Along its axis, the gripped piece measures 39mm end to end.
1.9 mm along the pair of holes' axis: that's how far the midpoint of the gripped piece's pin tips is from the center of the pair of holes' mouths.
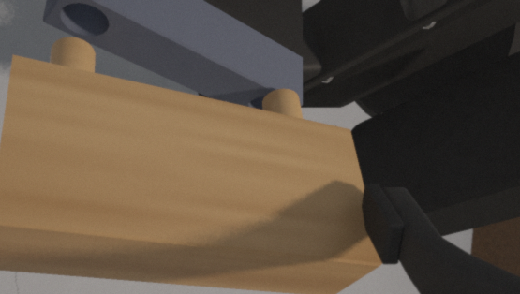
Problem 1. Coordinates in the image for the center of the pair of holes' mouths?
(186, 68)
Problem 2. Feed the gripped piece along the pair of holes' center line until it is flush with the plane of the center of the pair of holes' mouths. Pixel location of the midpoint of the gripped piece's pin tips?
(185, 68)
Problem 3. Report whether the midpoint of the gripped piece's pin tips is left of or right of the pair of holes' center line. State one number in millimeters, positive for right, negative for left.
-0.1
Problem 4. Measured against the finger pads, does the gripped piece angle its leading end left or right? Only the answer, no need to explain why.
Left
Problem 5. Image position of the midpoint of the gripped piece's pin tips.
(184, 77)
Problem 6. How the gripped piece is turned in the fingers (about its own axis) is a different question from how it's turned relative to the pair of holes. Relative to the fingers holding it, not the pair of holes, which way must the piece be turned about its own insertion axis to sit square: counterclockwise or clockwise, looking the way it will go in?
Counterclockwise
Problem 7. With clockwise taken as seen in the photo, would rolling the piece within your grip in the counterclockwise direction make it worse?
No
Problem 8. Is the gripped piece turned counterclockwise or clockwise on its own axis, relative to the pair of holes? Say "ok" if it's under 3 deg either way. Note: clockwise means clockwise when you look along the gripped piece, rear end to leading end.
Counterclockwise
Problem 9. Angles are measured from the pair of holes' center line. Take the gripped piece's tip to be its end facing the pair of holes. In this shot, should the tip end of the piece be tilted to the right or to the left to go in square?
It should be tilted to the right.
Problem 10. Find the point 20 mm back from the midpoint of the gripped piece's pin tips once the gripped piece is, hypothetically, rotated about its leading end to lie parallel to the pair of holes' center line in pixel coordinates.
(176, 174)
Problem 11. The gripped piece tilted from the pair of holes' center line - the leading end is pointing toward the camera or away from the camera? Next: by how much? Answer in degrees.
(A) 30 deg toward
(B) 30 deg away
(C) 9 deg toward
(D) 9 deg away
D
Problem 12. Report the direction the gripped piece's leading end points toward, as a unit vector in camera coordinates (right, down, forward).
[-0.08, -0.88, 0.47]
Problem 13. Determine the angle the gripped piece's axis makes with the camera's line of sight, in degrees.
46
